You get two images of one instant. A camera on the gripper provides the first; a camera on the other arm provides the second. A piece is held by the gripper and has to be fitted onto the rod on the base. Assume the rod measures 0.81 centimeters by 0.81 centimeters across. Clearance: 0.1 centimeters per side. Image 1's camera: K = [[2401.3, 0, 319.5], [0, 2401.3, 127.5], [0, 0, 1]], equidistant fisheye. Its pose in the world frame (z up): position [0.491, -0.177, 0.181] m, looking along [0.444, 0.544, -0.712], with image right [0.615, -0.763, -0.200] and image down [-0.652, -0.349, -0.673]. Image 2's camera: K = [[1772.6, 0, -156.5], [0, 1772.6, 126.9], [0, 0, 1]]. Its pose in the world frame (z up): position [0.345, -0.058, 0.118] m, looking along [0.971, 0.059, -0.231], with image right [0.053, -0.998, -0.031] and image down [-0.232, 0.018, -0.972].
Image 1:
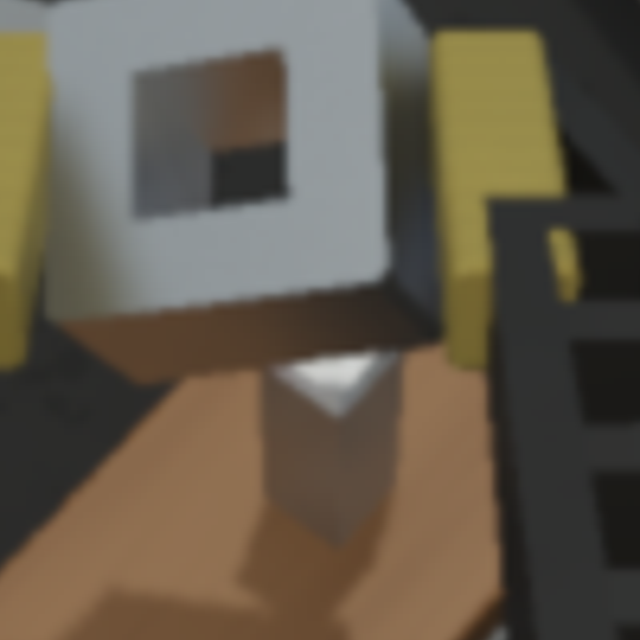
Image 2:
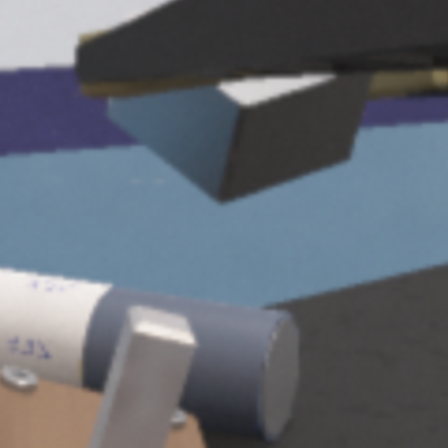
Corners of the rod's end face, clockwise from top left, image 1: (325, 296), (389, 340), (338, 396), (274, 351)
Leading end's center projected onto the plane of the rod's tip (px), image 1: (287, 396)
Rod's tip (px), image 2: (163, 319)
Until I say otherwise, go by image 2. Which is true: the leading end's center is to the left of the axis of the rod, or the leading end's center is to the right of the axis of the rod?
Right
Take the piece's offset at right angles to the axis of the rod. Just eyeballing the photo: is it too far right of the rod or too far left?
It's too far right.
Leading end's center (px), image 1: (282, 211)
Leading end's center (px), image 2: (226, 137)
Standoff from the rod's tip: 26 mm
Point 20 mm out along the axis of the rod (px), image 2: (206, 173)
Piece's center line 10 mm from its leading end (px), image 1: (231, 157)
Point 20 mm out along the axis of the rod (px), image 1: (332, 205)
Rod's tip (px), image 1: (331, 345)
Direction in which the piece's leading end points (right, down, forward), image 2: [-0.07, 0.83, 0.55]
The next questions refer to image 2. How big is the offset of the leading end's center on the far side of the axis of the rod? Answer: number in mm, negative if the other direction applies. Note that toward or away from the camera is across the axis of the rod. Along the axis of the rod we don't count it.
-5
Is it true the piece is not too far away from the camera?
Yes
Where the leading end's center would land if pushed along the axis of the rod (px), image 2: (168, 334)
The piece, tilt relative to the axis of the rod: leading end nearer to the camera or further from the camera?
Further
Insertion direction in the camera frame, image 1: [0.00, 0.56, 0.83]
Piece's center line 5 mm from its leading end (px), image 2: (234, 103)
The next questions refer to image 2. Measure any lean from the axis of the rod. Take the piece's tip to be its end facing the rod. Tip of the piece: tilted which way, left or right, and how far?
2.9° to the right
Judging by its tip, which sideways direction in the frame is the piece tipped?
Right
